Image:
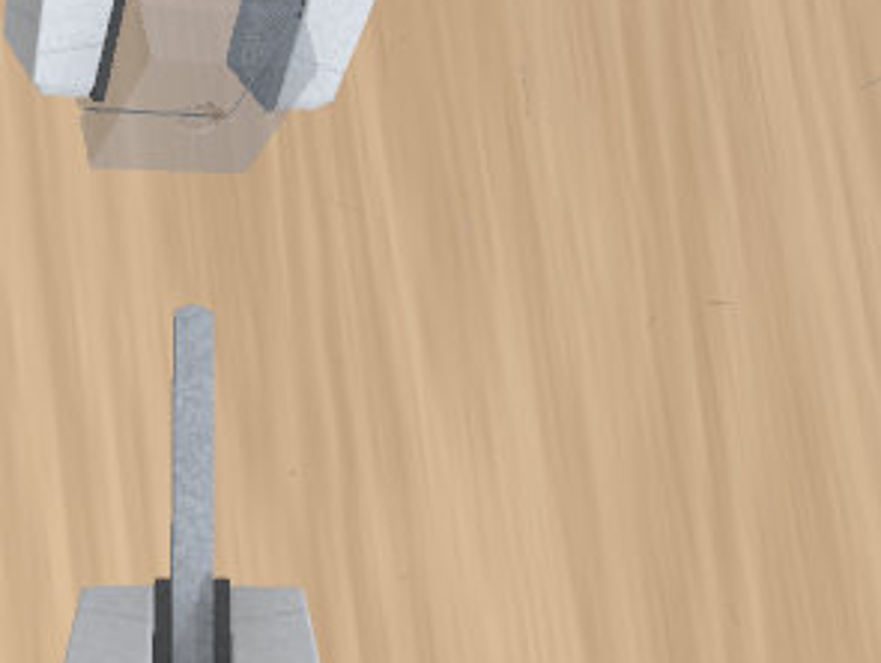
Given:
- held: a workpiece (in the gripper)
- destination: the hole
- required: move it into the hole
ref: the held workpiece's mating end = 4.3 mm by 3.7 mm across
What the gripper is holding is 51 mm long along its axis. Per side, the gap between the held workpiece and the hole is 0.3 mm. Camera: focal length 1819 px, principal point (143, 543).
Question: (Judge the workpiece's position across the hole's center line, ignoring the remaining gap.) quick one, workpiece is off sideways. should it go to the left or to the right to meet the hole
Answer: to the right
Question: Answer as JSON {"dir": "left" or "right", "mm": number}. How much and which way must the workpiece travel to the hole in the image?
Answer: {"dir": "right", "mm": 5.0}
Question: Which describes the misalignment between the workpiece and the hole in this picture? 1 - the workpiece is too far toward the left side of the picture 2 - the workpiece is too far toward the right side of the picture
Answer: 1
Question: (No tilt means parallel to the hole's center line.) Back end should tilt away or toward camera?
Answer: away
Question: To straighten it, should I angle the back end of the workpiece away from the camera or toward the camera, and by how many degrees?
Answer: Away from the camera, 12 degrees
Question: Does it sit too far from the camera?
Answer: Yes.
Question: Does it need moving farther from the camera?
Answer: No.
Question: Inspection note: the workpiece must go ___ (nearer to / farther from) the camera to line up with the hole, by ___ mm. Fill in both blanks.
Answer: Nearer to, 2.3 mm
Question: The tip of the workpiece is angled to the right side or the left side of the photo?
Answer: It is angled to the right side.
